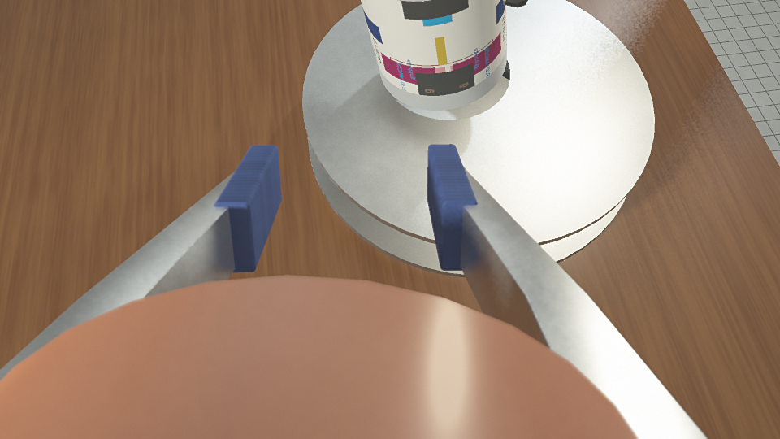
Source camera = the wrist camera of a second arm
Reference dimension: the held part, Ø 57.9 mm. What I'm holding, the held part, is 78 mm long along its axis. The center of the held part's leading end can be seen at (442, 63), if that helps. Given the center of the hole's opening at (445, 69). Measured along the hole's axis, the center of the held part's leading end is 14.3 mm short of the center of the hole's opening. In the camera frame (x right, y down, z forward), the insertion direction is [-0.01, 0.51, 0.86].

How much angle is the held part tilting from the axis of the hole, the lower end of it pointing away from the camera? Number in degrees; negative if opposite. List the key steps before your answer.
If it were straight, the held part would be seen about 45° from end-on
It's seen about 43° from end-on
Its tail end leans 45 - 43 = 2° closer to the camera, so its lower end points farther from the camera
Answer: 2
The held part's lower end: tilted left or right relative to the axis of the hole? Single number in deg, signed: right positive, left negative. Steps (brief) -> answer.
Lower end at (442, 63)
30 mm back along its center line: (435, 13)
If it were straight, that would be at (448, 11)
The difference has a component of 12.7 px left
At about 2.4 px/mm, that's 12.7 / 2.4 = 5.3 mm
Its tail end leans asin(5.3 / 30) = 10° that way, so its lower end points right
Answer: 10
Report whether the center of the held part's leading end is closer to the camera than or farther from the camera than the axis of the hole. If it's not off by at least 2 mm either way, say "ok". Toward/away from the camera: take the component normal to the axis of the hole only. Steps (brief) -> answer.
Lower end at (442, 63), hole at (445, 69)
Gap along the axis ≈ 14.3 mm
Pushed straight in, it lands at (440, 85)
Its miss has a component of 16.0 px closer to the camera
Scale that way ≈ 1.55 px/mm
Offset = 16.0 / 1.55 = 10.3 mm
Answer: closer
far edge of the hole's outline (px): (451, 24)
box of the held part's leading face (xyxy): [384, 21, 502, 109]
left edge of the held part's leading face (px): (385, 64)
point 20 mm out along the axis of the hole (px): (449, 38)
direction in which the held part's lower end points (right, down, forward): [0.17, 0.49, 0.86]
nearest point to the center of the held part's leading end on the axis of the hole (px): (448, 47)
